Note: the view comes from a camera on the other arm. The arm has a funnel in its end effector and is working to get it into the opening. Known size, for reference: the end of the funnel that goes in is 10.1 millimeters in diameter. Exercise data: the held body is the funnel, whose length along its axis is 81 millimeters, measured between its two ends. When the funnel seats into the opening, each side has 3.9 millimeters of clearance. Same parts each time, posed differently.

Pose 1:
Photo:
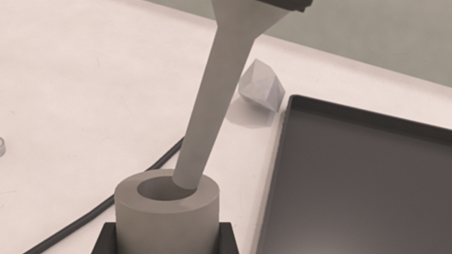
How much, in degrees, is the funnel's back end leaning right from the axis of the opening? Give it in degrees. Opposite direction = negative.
17
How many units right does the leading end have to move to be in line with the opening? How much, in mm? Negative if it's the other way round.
-5.3
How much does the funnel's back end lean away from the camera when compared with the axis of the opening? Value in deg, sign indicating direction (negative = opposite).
-9
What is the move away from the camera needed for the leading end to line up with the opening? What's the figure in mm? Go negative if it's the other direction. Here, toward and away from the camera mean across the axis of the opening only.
-1.1
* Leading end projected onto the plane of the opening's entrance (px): (185, 185)

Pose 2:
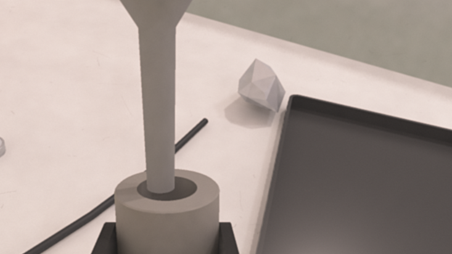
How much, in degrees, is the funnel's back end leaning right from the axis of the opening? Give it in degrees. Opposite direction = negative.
0
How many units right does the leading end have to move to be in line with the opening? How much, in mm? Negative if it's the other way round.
1.8
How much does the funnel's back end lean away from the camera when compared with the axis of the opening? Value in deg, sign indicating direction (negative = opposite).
0
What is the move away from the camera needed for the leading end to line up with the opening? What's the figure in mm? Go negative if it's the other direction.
0.1
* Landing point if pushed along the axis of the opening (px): (160, 187)

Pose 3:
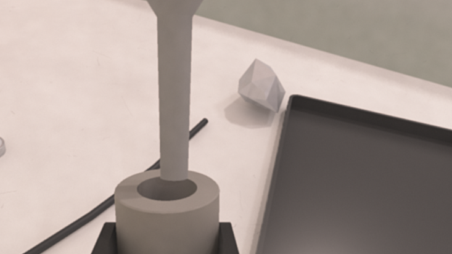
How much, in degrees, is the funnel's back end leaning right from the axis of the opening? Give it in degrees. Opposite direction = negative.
1
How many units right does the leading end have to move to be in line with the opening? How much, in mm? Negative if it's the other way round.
-2.1
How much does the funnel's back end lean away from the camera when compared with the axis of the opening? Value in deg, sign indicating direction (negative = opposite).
9
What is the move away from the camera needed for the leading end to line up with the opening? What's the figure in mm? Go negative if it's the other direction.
0.1
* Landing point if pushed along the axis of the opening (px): (174, 187)

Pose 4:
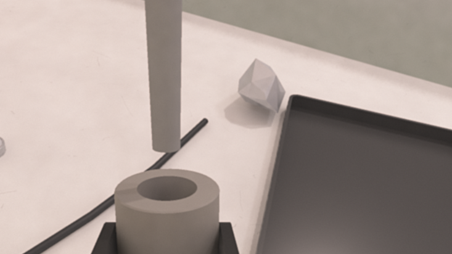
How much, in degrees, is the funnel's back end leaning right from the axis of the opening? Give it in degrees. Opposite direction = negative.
0
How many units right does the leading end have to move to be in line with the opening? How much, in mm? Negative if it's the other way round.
0.0
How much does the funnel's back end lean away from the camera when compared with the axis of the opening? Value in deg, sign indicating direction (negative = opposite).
0
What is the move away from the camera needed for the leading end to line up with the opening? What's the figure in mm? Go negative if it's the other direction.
0.0
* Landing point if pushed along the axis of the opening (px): (167, 187)

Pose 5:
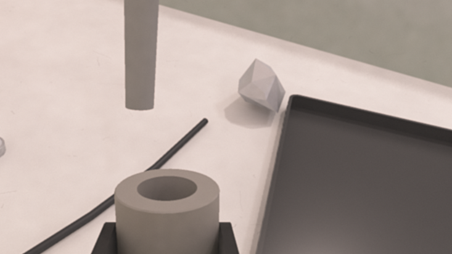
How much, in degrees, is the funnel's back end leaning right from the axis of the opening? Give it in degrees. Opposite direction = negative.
3
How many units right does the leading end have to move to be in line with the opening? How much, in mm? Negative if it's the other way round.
7.2
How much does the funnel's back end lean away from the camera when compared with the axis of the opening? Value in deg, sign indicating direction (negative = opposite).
1
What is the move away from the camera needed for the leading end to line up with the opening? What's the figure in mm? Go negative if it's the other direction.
-2.0
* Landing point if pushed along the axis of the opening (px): (142, 185)

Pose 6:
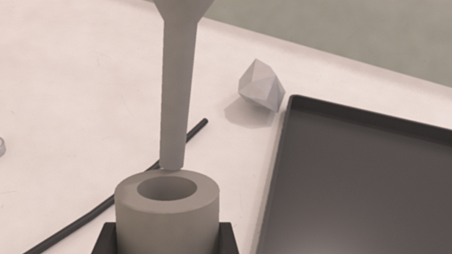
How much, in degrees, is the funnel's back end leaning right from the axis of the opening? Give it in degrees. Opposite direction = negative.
4
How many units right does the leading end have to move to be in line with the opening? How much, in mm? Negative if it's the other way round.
-1.4
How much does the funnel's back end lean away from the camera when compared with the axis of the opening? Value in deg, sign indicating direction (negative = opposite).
-2
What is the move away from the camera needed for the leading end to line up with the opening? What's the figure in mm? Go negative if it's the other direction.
-15.3
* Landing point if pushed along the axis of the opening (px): (171, 168)

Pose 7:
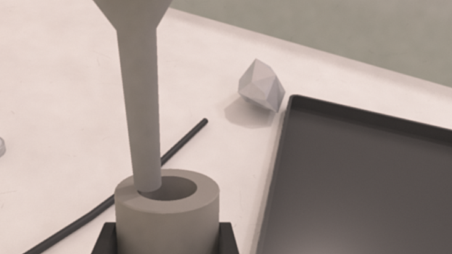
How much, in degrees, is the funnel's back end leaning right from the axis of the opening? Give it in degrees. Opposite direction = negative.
-2
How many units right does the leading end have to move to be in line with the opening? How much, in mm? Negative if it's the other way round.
5.6
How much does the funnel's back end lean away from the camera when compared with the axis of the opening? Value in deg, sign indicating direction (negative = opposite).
-9
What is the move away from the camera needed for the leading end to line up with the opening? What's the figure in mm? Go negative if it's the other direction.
-1.0
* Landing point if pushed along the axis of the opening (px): (147, 186)

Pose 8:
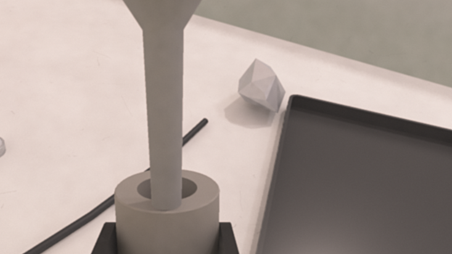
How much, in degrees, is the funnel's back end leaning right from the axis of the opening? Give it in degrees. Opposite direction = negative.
0
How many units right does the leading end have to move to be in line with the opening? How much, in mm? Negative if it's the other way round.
0.2
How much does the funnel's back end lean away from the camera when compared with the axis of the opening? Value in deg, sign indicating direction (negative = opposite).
0
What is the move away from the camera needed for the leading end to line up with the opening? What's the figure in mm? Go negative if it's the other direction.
10.5
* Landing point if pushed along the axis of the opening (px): (166, 203)
